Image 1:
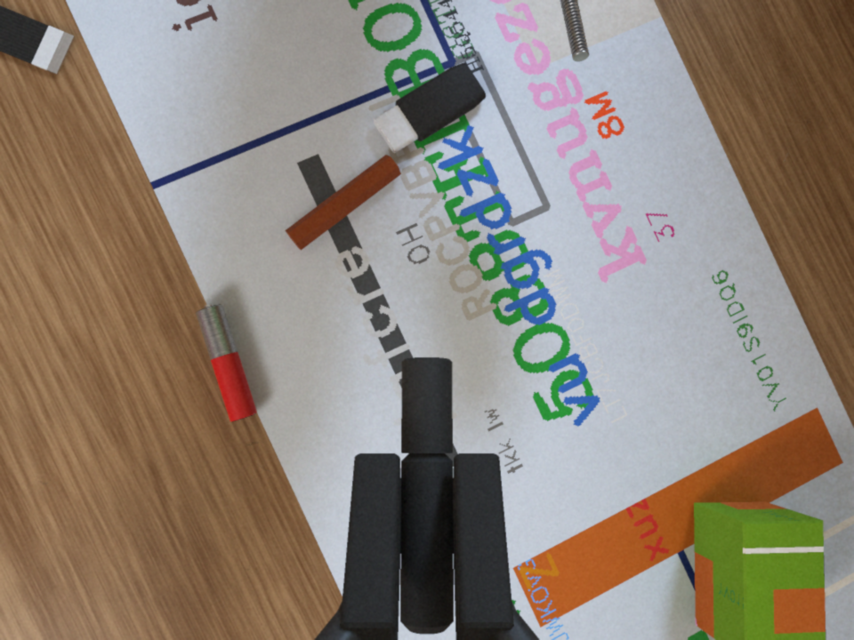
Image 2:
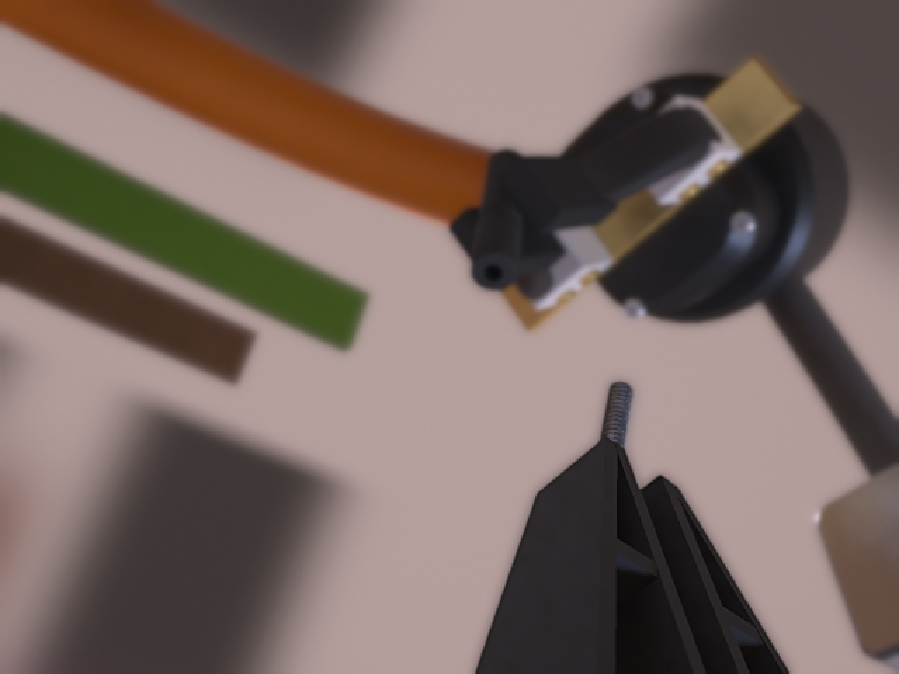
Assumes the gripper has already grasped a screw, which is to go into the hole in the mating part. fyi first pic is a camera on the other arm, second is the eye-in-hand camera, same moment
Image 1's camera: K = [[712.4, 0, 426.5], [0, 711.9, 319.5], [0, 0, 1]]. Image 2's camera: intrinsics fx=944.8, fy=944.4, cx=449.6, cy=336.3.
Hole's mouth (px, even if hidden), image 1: (427, 359)
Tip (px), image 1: (581, 57)
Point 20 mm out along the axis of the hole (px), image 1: (427, 239)
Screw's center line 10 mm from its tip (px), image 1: (570, 7)
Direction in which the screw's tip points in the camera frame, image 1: [0.14, 0.96, -0.23]
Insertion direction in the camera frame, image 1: [0.00, 0.99, -0.17]
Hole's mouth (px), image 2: (493, 273)
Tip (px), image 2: (621, 389)
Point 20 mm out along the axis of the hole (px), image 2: (483, 344)
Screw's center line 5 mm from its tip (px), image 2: (616, 420)
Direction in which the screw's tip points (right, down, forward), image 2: [0.25, -0.64, 0.73]
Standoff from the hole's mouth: 53 mm
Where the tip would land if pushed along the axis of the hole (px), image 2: (609, 171)
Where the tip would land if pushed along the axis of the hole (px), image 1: (592, 359)
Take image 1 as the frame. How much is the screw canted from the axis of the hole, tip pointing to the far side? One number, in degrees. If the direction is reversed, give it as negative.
-3
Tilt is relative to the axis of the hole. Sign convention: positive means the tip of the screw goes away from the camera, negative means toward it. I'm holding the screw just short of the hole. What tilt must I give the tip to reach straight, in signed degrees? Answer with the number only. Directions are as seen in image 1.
3
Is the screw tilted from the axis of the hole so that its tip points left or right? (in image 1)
Right
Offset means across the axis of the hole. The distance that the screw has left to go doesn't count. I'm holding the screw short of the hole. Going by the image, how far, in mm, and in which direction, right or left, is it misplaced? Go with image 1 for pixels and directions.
27 mm, right
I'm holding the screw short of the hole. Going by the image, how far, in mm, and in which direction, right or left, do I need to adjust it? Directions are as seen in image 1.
27 mm, left
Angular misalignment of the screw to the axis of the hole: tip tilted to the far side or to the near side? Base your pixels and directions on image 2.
Near side
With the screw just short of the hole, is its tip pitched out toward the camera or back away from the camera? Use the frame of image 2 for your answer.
Out toward the camera
